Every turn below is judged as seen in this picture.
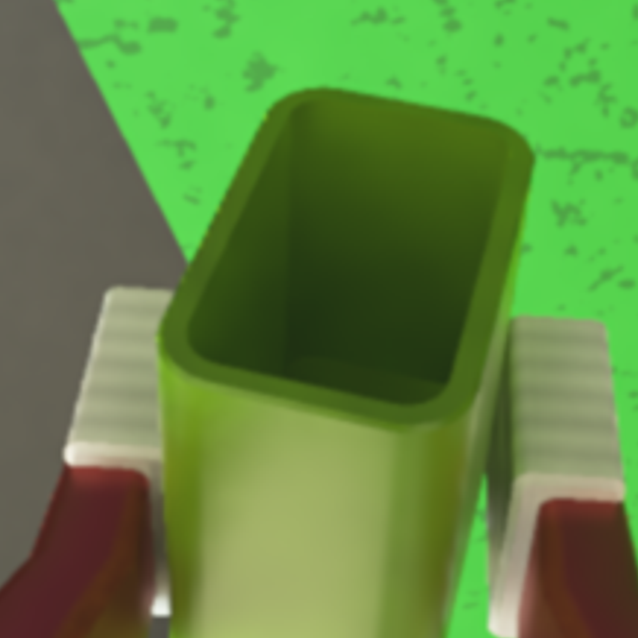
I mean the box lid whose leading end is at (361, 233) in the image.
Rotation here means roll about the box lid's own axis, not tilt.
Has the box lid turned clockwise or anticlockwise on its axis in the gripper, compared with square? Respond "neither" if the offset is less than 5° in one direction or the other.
clockwise
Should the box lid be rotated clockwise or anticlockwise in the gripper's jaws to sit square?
anticlockwise
